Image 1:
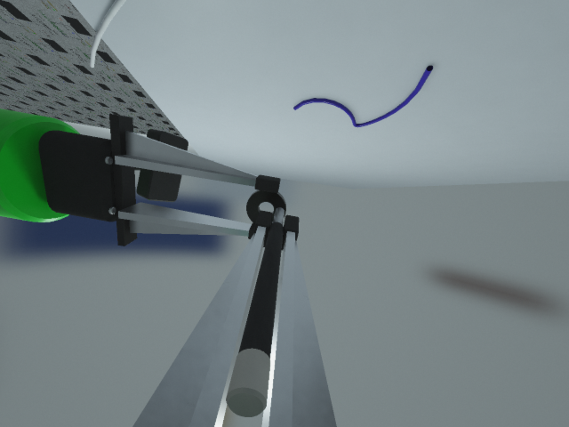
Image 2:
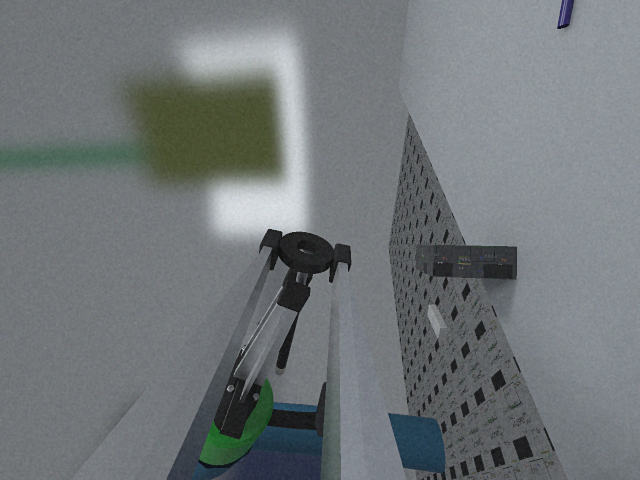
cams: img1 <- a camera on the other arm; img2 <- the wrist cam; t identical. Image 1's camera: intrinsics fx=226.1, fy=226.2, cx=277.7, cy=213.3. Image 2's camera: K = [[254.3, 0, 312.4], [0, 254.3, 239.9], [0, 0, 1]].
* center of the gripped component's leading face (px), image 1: (266, 209)
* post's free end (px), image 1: (279, 211)
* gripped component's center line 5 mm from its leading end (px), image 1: (266, 207)
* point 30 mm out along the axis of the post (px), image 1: (281, 200)
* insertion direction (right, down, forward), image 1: [-0.06, 0.32, -0.94]
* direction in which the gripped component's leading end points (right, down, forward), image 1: [-0.06, 0.35, -0.93]
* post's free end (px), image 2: (308, 249)
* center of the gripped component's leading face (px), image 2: (305, 255)
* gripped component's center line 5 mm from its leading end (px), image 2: (307, 248)
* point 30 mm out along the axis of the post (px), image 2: (320, 200)
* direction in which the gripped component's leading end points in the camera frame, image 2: [-0.23, 0.82, 0.52]
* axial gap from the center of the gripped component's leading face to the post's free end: 2.3 mm
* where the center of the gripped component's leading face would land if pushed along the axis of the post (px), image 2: (304, 259)
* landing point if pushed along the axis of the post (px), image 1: (265, 210)

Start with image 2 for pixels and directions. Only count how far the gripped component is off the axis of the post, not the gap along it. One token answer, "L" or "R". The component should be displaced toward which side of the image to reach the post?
R

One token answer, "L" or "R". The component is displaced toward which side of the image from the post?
L

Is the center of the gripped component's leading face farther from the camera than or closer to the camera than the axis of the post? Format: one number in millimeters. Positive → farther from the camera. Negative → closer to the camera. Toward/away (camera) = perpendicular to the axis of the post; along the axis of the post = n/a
-9.7

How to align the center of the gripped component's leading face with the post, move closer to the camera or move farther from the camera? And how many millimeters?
farther, 9.7 mm

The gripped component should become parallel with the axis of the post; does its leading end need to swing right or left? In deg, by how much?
right, 2°

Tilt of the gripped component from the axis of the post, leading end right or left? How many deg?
left, 2°
